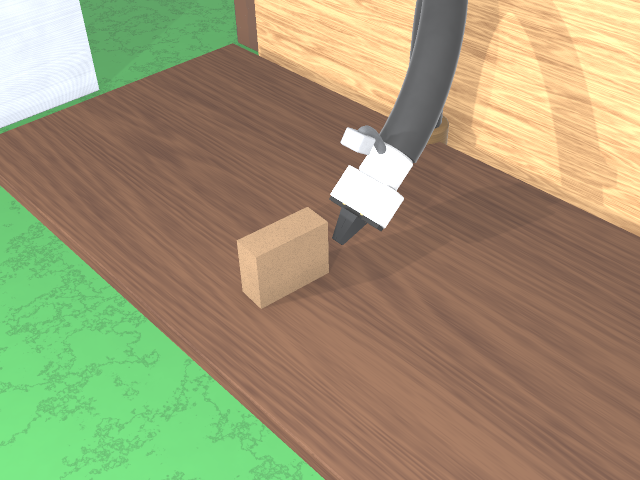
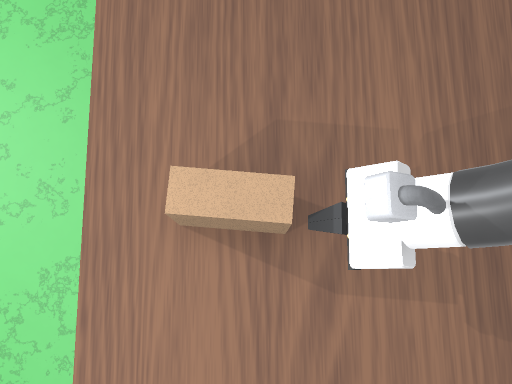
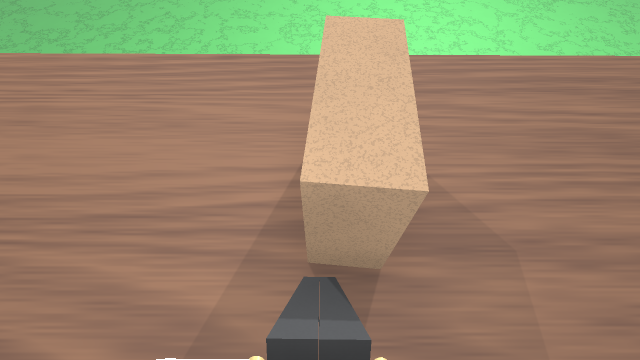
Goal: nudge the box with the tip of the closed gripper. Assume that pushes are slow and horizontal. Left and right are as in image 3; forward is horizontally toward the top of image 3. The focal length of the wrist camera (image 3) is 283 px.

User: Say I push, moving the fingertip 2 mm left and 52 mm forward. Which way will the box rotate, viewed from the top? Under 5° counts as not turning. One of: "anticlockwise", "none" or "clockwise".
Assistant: clockwise
